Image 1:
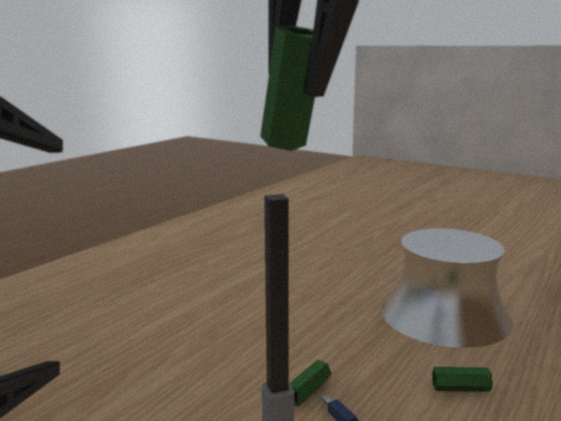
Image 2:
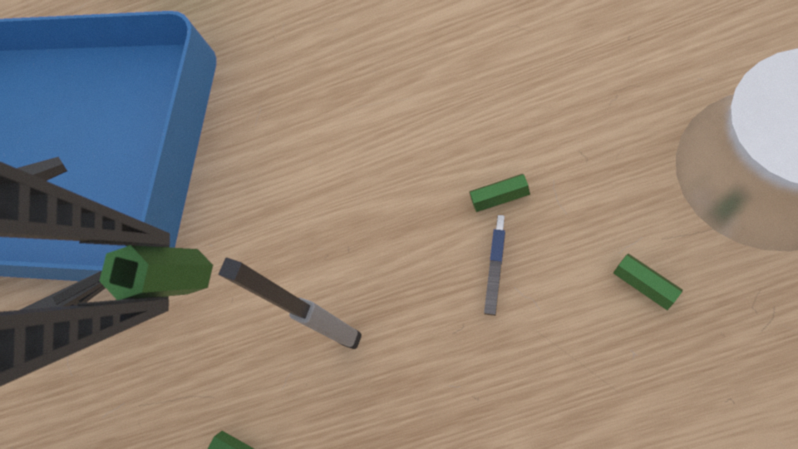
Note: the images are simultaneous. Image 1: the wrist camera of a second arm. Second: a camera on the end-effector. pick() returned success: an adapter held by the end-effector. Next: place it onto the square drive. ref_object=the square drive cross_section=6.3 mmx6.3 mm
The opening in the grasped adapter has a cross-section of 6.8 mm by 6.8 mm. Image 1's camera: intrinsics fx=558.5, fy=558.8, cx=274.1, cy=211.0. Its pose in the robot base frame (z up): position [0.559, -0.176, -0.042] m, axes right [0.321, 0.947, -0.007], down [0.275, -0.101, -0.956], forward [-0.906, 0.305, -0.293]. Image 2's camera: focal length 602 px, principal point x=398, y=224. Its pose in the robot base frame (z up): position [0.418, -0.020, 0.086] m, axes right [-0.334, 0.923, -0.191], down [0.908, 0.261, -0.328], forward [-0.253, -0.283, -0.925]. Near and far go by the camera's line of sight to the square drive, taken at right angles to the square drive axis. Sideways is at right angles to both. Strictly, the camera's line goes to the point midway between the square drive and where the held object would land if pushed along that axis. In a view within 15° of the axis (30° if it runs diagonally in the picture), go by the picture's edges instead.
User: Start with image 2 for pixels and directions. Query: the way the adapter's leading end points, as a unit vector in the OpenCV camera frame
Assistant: [0.20, 0.07, 0.98]
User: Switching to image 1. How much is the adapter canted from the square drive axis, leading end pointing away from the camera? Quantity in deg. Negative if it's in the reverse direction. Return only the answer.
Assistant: 12
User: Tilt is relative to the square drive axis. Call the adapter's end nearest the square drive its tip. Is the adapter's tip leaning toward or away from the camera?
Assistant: It's leaning away from the camera.
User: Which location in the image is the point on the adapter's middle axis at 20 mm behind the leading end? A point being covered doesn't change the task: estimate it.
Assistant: x=294, y=74
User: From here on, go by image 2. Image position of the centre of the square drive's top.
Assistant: x=229, y=268
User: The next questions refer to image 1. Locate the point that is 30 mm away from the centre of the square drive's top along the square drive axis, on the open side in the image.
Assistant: x=275, y=99
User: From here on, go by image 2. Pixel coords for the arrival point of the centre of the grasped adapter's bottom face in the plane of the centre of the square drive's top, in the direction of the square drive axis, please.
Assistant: x=222, y=286
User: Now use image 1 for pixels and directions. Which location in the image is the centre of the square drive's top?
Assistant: x=276, y=197
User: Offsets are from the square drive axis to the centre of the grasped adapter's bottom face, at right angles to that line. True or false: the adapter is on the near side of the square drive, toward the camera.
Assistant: True
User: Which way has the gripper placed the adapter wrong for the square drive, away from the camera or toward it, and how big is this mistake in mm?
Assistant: Toward the camera, 6 mm.
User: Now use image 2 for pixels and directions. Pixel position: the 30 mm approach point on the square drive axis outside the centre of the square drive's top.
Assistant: x=181, y=240
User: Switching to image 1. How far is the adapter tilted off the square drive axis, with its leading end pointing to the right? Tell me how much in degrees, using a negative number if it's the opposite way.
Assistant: -9
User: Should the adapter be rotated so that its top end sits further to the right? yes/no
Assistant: no
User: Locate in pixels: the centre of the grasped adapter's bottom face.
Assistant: x=282, y=141
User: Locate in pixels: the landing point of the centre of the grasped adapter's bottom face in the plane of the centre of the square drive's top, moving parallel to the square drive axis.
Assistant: x=283, y=202
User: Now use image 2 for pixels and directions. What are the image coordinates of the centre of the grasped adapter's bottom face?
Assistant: x=193, y=271
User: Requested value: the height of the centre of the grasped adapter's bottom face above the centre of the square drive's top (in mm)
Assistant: 18
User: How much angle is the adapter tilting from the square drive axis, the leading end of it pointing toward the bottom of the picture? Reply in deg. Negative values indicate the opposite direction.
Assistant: -14
